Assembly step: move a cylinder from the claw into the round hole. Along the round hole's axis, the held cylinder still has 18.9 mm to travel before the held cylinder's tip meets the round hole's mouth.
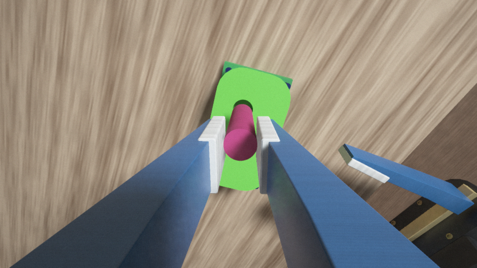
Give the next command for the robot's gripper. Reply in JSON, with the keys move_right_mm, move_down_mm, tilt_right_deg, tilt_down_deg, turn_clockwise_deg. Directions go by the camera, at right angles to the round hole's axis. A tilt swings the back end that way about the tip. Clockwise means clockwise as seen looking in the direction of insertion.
{"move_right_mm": 0.3, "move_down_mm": -0.1, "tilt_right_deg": 0, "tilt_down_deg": 0, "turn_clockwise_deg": 0}
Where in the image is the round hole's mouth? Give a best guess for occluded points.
[242, 109]
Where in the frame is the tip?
[242, 114]
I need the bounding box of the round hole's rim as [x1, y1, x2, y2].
[232, 99, 252, 119]
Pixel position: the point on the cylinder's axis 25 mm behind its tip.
[241, 122]
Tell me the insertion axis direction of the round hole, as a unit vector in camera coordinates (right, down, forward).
[0.02, -0.30, 0.95]
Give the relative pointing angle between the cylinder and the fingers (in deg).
0
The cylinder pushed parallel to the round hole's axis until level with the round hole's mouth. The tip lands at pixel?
[242, 109]
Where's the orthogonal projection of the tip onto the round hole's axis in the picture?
[242, 114]
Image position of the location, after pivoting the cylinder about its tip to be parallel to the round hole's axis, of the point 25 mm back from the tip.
[241, 122]
